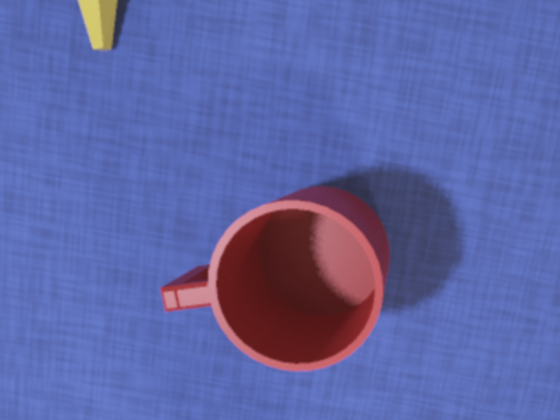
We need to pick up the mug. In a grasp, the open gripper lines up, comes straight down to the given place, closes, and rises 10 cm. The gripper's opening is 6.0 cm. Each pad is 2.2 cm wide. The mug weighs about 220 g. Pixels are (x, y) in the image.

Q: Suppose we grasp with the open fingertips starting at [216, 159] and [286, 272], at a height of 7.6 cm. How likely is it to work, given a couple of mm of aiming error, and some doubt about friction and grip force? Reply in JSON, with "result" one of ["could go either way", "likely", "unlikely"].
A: {"result": "likely"}
